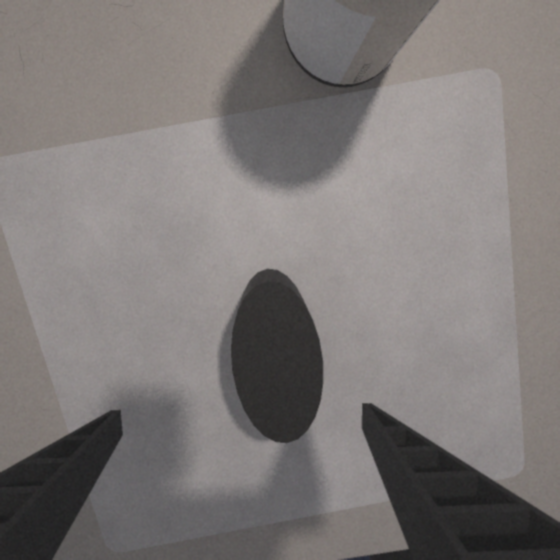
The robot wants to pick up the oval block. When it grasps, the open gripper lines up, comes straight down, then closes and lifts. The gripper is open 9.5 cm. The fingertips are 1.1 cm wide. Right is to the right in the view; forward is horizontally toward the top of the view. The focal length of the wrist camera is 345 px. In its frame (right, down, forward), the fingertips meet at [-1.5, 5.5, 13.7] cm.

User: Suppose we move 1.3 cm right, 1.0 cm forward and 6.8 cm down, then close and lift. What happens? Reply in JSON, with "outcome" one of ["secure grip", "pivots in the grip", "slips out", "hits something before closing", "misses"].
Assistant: {"outcome": "secure grip"}

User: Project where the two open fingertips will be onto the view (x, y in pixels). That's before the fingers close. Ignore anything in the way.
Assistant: [190, 338] and [352, 335]

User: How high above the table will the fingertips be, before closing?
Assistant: 1.1 cm
